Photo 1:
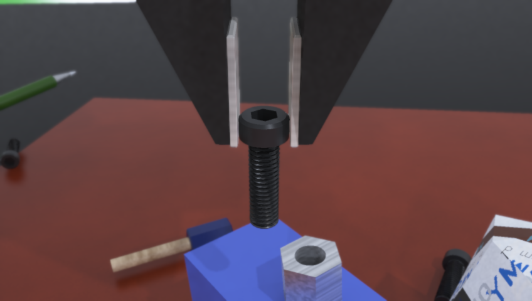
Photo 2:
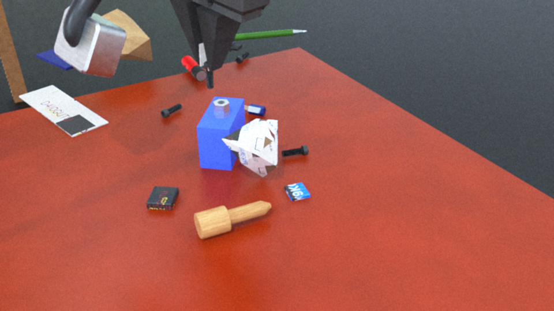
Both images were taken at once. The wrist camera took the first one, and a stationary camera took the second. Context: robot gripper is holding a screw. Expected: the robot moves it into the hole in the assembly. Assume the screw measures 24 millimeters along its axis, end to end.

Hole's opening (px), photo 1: (310, 255)
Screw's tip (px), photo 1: (264, 220)
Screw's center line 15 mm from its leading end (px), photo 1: (264, 156)
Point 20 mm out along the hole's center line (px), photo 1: (306, 176)
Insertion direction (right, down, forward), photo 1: [0.08, 0.88, 0.47]
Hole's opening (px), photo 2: (221, 102)
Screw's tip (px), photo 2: (210, 87)
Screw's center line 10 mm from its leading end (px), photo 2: (209, 77)
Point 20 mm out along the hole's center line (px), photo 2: (219, 81)
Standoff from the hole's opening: 12.4 mm
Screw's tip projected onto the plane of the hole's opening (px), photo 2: (211, 100)
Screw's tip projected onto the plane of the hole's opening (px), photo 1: (268, 268)
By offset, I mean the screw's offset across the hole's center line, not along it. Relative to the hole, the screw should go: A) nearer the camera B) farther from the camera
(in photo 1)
B
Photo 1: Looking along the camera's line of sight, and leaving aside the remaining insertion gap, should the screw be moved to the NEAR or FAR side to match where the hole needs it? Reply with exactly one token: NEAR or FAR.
FAR
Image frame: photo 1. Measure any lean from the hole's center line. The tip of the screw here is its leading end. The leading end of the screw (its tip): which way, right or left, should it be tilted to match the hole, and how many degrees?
Right, 4°
